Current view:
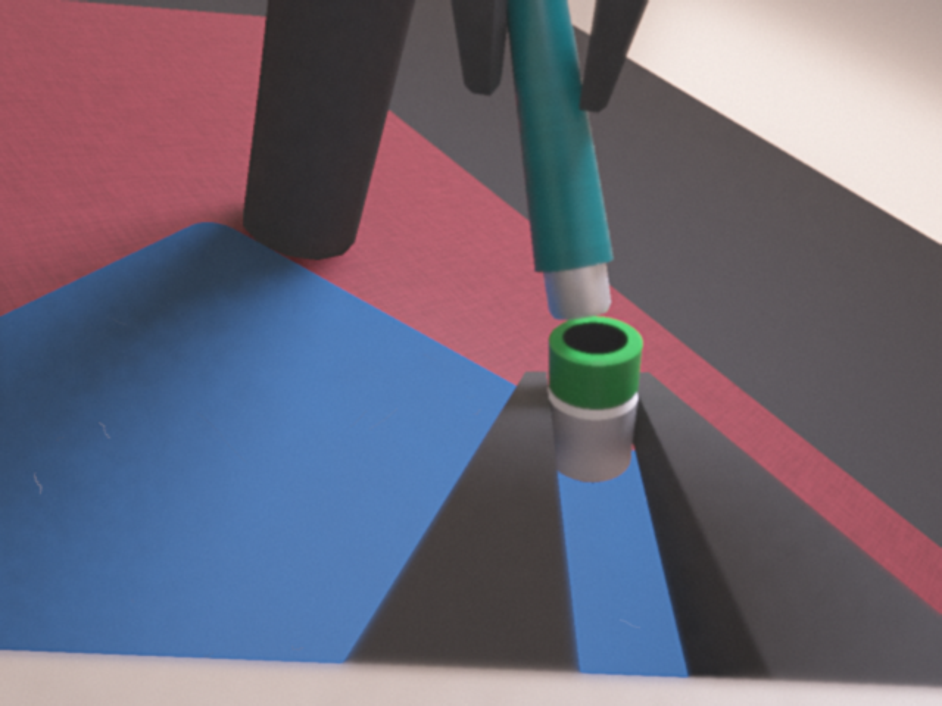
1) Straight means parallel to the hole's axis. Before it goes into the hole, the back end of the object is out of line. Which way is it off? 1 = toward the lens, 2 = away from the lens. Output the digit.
2
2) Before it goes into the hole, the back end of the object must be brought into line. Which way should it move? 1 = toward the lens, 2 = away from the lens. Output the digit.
1
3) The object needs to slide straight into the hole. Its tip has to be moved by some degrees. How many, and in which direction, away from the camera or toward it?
18 degrees, away from the camera.
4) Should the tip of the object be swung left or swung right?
It should be swung left.
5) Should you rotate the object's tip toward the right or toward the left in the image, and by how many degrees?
Toward the left, 10°
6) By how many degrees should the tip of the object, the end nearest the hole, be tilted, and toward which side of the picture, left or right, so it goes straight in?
10° to the left
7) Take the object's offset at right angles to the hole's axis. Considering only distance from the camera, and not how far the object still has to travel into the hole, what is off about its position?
It is too far from the camera
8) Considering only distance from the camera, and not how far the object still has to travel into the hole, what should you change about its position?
Move it closer to the camera
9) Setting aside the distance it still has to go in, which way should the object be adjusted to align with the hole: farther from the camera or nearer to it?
Nearer
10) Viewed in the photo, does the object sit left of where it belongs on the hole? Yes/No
Yes
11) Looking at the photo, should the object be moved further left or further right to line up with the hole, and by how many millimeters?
Further right, 2.3 mm
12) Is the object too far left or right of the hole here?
left
